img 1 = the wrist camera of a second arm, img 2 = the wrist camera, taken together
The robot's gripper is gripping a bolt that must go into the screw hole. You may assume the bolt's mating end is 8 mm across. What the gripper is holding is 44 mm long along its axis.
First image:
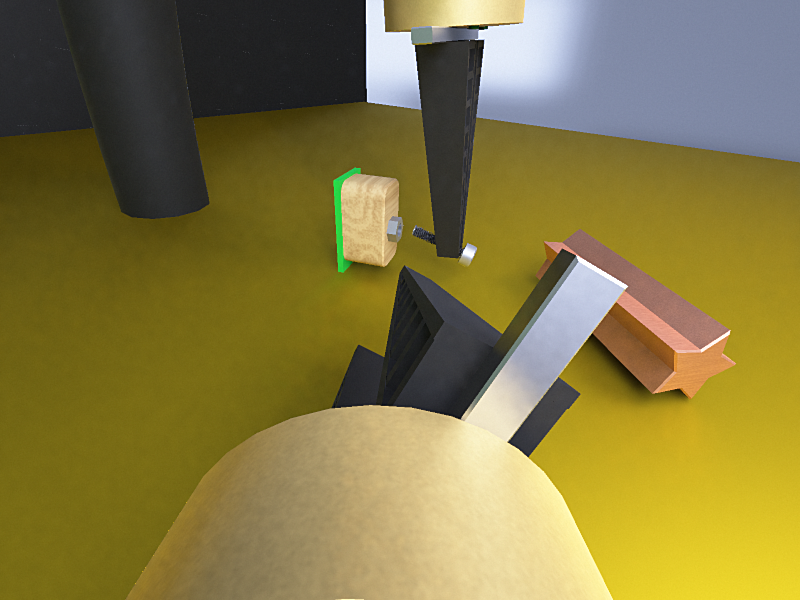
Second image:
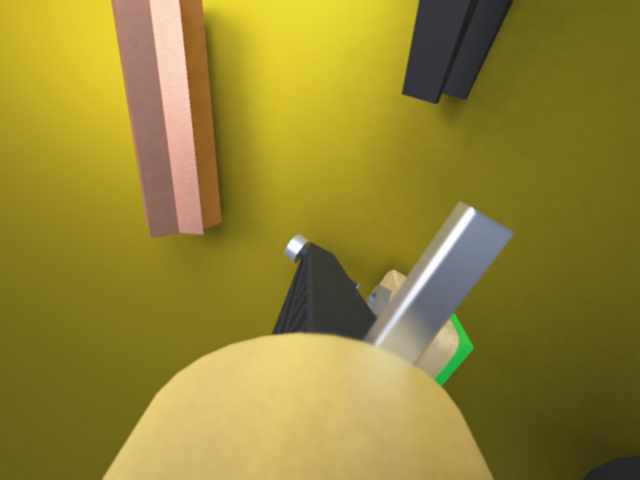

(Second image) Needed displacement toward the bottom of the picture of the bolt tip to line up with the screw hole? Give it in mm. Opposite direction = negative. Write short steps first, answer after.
Tip at (356, 290), screw hole at (372, 297)
Gap along the axis ≈ 10.3 mm
Pushed straight in, it lands at (372, 299)
Its miss has a component of 1.1 px toward the bottom of the picture
Scale that way ≈ 1.84 px/mm
Offset = 1.1 / 1.84 = 0.6 mm
=> -0.6

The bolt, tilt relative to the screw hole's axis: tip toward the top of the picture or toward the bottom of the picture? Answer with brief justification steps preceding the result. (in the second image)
Tip at (356, 290)
30 mm back along its center line: (312, 259)
If it were straight, that would be at (307, 263)
The difference has a component of 5.8 px toward the top of the picture
At about 1.83 px/mm, that's 5.8 / 1.83 = 3.2 mm
Its rear end leans asin(3.2 / 30) = 6° that way, so its tip points toward the bottom of the picture
=> Down

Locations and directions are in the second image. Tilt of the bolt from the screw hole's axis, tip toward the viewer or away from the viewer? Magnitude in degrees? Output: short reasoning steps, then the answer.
If it were straight, the bolt would be seen about 77° from end-on
It's seen about 94° from end-on
Its rear end leans 94 - 77 = 17° away from the viewer, so its tip points toward the viewer
=> Toward, 17 degrees
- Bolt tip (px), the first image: (413, 230)
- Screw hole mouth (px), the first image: (399, 230)
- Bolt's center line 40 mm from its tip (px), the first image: (466, 254)
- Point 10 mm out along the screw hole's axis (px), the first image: (413, 232)
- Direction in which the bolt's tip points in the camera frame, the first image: [-0.90, -0.43, 0.05]
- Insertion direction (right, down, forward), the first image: [-0.95, -0.19, 0.23]
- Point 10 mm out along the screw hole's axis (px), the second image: (356, 289)
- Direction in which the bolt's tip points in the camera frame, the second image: [0.81, 0.55, -0.23]
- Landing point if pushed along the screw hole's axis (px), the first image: (399, 227)
